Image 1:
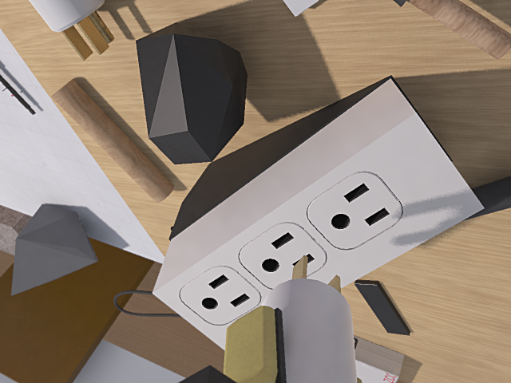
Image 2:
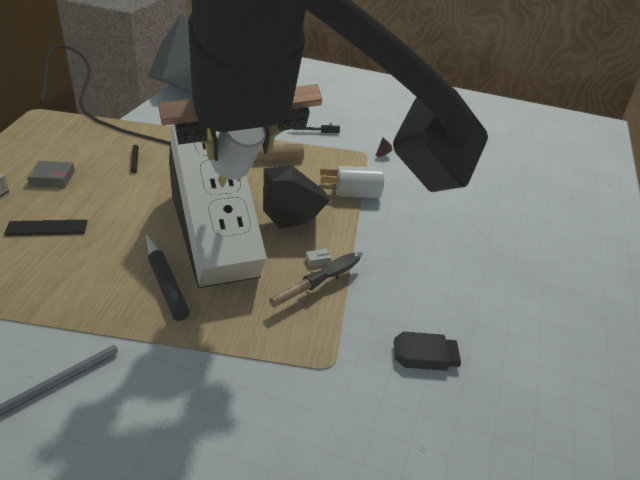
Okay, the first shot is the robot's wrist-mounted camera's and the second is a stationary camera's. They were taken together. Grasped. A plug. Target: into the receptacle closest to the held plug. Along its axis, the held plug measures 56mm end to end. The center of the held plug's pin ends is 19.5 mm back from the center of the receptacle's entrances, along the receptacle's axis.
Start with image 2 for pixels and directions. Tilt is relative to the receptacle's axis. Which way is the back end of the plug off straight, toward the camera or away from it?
Away from the camera, by 3.0°.

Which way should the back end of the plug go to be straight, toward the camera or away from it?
Toward the camera, by 3.0°.

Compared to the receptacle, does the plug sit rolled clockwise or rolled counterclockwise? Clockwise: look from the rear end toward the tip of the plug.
Counterclockwise

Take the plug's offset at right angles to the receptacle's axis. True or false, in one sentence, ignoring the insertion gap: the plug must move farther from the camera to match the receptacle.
True, it must move farther from the camera.

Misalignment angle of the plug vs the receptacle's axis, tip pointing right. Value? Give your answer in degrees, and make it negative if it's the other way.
-7.5

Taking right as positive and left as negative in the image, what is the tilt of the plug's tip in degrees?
-7.5°
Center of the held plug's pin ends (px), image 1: [307, 281]
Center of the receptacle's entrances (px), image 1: [282, 257]
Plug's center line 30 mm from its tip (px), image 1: [303, 348]
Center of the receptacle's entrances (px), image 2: [220, 176]
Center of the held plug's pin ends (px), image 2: [224, 175]
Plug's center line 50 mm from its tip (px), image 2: [242, 133]
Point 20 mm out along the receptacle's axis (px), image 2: [222, 161]
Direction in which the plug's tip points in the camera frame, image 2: [-0.35, 0.42, 0.84]
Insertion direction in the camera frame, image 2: [-0.22, 0.40, 0.89]
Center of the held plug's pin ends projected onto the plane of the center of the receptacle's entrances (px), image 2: [222, 188]
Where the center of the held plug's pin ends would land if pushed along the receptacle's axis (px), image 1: [304, 245]

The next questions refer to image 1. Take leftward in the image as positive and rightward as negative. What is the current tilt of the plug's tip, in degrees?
-5.0°

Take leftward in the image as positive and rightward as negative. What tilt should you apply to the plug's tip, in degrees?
5.0°

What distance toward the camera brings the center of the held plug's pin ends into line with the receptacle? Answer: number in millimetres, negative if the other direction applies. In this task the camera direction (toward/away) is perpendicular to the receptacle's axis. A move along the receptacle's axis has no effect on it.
-5.5

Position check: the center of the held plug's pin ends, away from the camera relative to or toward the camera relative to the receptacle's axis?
Toward
